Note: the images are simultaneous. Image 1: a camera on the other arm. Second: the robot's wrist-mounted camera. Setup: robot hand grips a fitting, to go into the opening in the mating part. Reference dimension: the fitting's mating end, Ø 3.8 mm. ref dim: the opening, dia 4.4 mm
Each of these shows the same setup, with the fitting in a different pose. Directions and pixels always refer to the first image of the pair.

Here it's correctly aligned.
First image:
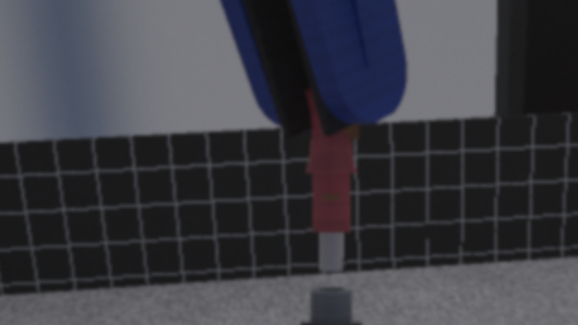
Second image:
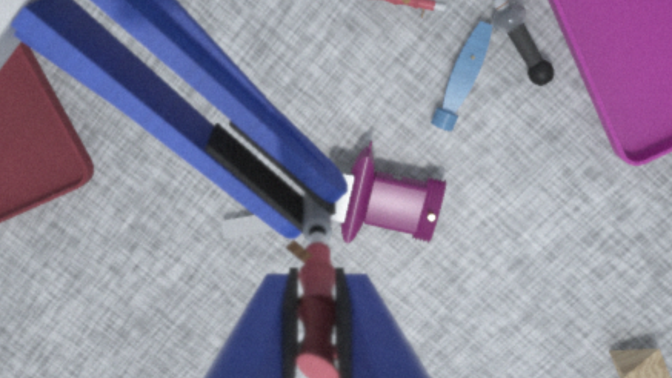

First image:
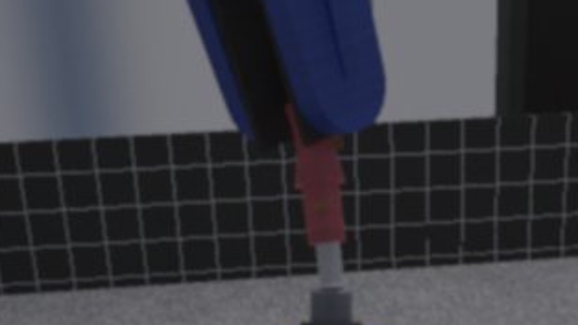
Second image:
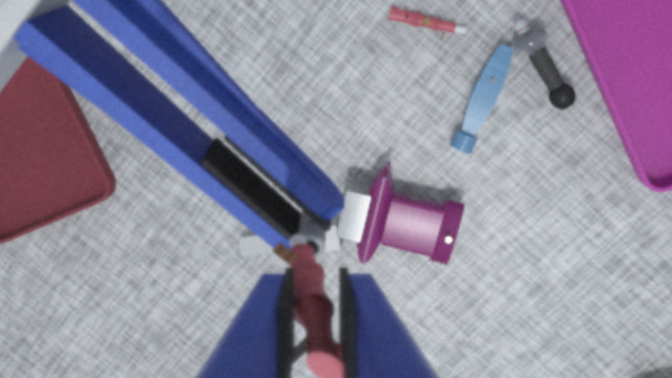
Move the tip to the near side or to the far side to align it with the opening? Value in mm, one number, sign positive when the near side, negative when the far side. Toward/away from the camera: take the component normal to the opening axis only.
-3.9
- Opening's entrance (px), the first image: (331, 288)
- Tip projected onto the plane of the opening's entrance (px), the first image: (332, 292)

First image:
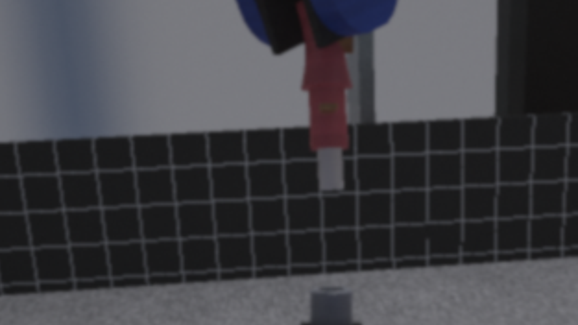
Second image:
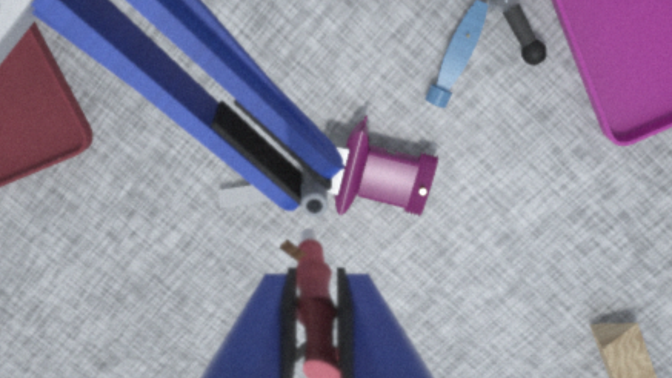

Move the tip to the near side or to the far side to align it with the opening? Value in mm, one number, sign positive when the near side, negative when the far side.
-2.1
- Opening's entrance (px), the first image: (331, 288)
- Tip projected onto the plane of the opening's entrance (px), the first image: (331, 290)

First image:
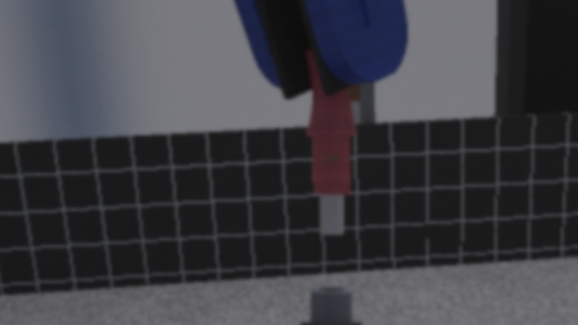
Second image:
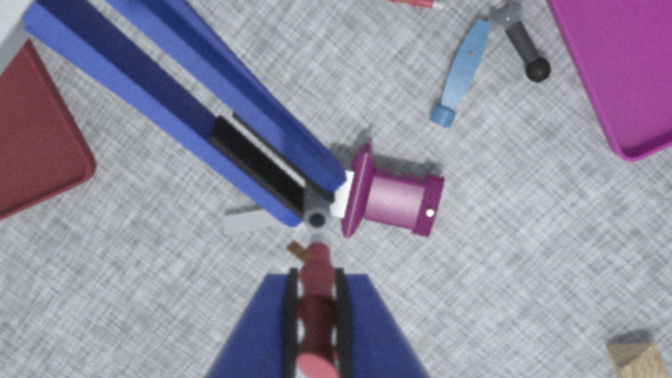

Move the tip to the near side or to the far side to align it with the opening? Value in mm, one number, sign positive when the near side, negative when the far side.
0.1
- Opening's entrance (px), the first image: (331, 288)
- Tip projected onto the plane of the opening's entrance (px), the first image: (331, 288)

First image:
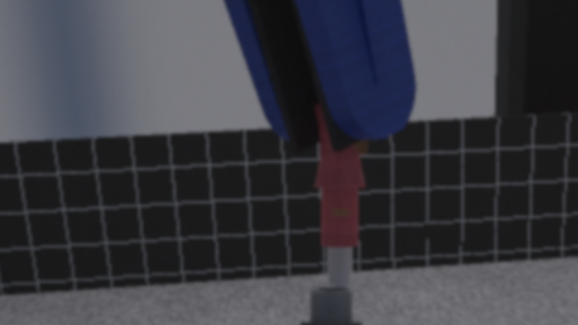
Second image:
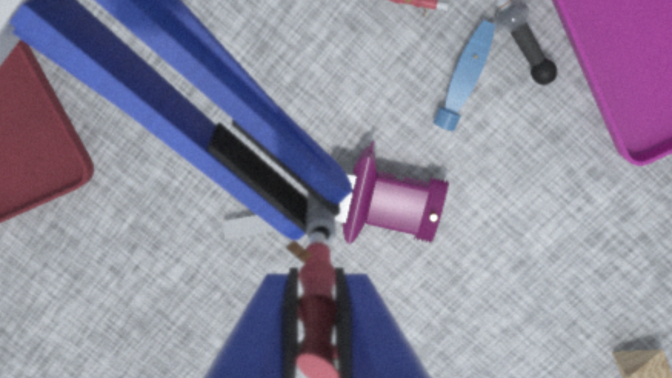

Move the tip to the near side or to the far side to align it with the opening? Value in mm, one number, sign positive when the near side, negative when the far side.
0.1
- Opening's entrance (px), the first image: (331, 288)
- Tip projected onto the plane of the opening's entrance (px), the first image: (339, 288)
